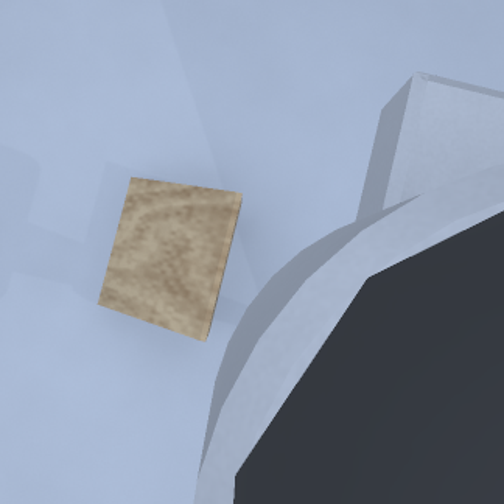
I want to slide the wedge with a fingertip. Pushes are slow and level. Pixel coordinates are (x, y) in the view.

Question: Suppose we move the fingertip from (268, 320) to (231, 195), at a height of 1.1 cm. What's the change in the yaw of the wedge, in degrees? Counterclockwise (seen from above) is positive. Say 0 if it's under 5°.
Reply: 11
